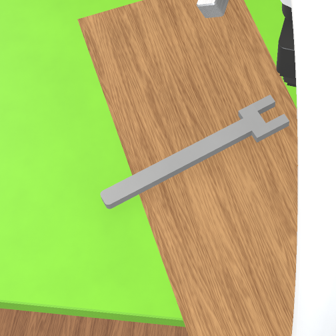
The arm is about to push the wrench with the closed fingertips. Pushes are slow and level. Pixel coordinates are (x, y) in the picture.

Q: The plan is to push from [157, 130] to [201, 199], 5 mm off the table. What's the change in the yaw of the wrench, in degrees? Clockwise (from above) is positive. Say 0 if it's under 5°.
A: -36
